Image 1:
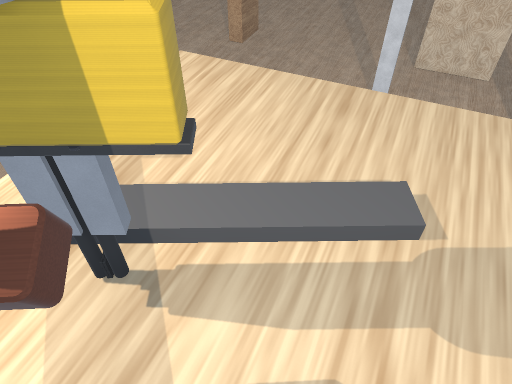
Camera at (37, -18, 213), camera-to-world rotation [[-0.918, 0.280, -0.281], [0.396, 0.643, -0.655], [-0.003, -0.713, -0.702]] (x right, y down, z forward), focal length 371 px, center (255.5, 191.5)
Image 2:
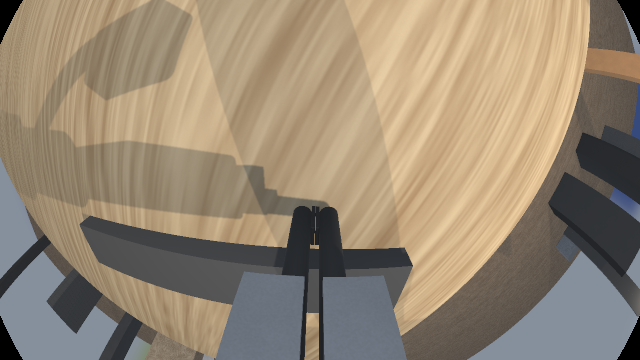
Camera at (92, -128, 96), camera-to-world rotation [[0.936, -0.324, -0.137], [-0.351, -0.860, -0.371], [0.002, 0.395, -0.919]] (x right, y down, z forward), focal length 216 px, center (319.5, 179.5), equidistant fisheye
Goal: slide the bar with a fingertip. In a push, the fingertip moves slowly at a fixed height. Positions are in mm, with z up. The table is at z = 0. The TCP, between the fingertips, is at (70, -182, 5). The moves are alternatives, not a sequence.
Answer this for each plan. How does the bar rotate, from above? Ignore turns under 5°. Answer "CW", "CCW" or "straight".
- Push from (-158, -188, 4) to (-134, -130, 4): CW
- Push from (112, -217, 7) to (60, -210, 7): straight
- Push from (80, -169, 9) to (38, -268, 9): CW
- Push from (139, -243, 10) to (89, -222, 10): straight
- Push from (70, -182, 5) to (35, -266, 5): CW
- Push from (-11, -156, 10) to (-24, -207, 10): straight
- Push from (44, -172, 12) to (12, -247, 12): CW
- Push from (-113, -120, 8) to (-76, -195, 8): CCW
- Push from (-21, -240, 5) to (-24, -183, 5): straight
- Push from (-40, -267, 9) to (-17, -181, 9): straight
